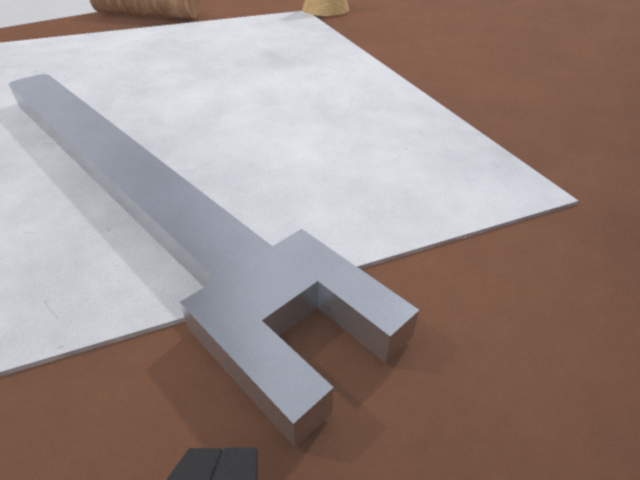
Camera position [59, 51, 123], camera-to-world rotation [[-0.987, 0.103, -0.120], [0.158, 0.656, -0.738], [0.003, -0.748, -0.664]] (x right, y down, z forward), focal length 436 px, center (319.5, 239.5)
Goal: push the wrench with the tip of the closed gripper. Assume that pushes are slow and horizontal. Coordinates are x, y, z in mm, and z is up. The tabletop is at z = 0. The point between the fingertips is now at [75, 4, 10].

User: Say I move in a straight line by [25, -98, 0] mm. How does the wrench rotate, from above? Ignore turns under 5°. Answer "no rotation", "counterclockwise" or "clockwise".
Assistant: no rotation

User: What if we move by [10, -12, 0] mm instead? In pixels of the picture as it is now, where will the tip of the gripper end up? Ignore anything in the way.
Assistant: [183, 425]

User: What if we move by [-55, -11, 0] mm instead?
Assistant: [421, 391]

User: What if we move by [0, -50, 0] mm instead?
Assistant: [223, 310]
